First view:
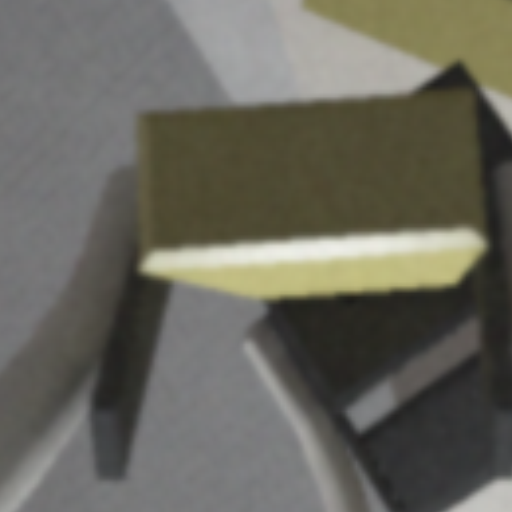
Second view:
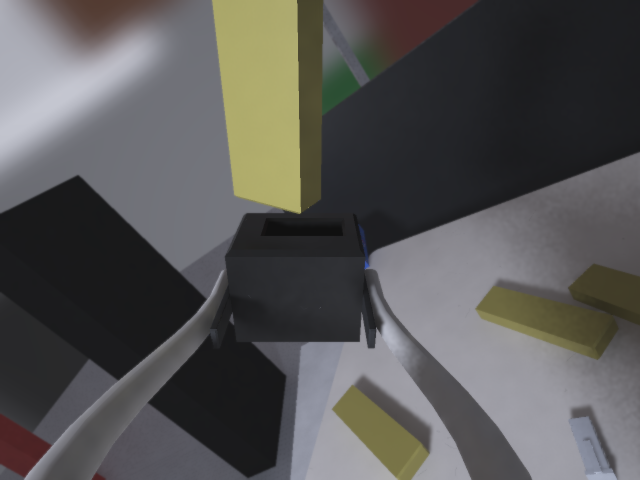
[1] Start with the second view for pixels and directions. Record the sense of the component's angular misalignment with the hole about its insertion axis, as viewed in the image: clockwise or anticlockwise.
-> clockwise
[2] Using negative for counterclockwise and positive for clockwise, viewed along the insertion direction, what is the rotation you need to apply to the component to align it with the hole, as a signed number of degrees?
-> -30.0°
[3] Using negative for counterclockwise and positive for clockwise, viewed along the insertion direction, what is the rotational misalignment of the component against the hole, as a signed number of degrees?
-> +30.0°
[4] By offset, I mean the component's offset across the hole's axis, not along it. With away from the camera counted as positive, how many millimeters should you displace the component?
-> 0.9 mm
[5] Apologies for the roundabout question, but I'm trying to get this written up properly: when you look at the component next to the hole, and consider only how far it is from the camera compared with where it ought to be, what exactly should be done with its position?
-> Move it farther from the camera
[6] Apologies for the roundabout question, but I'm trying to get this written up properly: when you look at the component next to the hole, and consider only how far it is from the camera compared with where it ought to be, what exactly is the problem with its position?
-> It's too close to the camera
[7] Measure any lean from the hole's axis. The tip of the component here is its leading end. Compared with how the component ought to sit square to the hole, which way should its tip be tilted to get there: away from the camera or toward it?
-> Toward it
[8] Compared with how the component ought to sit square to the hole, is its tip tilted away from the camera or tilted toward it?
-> Away from the camera
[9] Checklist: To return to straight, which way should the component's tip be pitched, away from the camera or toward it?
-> The tip should be pitched 2.1° toward the camera.
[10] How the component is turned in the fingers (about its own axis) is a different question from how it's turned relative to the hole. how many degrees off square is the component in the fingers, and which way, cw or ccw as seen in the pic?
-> 3.9° ccw
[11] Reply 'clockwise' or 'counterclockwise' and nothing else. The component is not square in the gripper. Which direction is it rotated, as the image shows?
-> counterclockwise
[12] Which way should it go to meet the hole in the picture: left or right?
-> Right
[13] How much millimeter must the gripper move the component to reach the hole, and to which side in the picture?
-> 9.0 mm to the right
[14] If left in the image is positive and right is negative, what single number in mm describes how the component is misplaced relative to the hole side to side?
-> +9.0 mm
